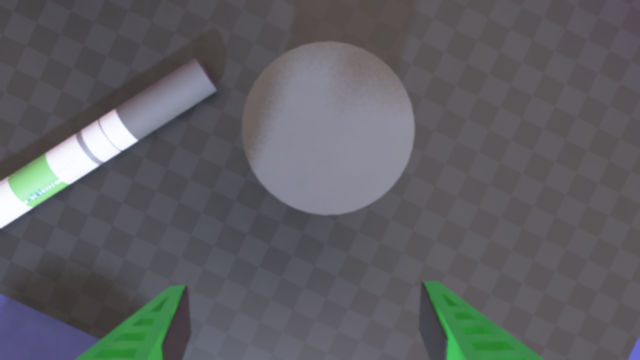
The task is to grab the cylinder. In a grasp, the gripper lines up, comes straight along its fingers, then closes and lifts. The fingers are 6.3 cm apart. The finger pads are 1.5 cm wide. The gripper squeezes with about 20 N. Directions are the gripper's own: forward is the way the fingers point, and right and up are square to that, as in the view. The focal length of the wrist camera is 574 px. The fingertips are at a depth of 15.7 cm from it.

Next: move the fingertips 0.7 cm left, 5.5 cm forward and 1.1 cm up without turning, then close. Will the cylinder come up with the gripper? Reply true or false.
false

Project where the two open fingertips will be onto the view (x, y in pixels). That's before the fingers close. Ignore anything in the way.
[197, 205] and [372, 203]

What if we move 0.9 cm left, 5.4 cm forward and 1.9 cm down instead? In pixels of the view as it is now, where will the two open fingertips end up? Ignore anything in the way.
[196, 280] and [365, 277]

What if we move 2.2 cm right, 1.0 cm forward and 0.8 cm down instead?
[273, 316] and [486, 312]

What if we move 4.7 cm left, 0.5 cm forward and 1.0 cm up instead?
[17, 270] and [249, 267]

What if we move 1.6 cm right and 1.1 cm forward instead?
[252, 289] and [466, 285]

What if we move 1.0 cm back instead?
[182, 329] and [427, 324]

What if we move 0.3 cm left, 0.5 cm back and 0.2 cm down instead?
[174, 325] and [411, 321]
